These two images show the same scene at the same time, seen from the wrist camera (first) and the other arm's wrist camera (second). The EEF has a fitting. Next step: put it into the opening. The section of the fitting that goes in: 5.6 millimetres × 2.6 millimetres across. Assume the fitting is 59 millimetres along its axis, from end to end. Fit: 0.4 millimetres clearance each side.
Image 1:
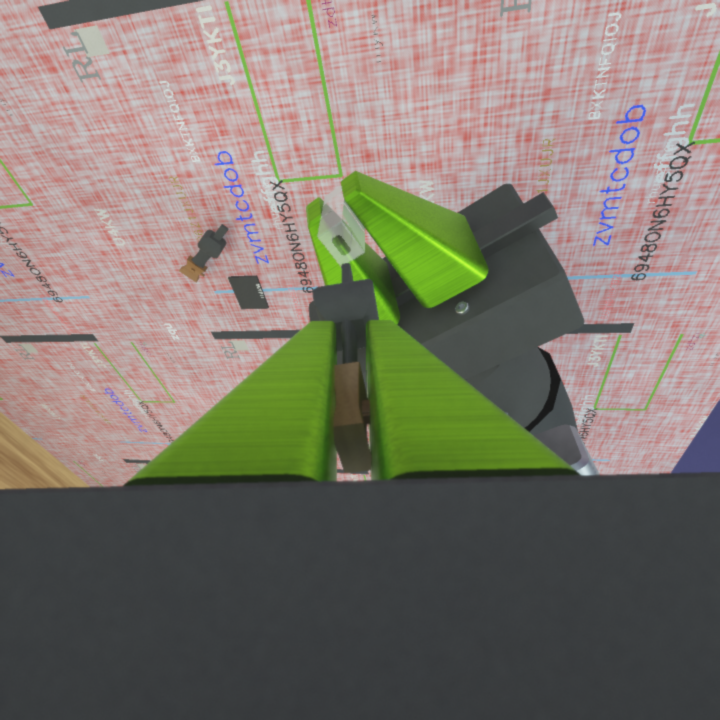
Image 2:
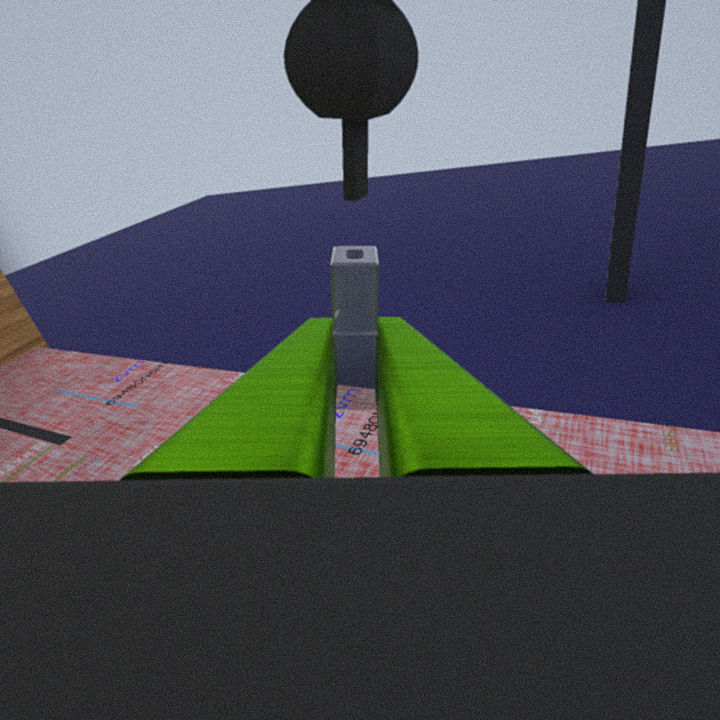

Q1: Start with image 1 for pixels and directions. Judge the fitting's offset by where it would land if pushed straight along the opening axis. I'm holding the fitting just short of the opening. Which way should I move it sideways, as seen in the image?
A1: Left.
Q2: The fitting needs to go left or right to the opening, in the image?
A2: Left
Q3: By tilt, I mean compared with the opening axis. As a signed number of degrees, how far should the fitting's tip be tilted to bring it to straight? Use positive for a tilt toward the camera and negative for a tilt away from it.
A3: -4°
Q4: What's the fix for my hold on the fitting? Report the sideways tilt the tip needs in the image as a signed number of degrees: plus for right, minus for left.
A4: 3°
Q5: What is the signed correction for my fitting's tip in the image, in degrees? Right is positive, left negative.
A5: 3°
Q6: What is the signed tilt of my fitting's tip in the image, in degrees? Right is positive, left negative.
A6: -3°
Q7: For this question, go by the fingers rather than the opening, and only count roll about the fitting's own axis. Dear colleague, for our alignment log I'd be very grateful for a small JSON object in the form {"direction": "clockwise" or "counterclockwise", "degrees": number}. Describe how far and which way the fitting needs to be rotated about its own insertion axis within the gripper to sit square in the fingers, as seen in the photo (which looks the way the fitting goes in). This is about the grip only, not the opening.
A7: {"direction": "clockwise", "degrees": 9}
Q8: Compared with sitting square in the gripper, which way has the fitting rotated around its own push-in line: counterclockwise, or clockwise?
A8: It has rotated counterclockwise, by 9 degrees.
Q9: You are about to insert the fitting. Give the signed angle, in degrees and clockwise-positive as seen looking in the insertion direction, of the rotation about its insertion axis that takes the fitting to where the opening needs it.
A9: -25°
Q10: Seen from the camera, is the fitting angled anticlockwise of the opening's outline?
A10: No
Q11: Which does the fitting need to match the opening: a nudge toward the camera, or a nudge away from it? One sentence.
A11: It needs a nudge toward the camera.
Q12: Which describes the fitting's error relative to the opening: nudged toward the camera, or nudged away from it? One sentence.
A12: It's nudged away from the camera.
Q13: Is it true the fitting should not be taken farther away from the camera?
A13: Yes
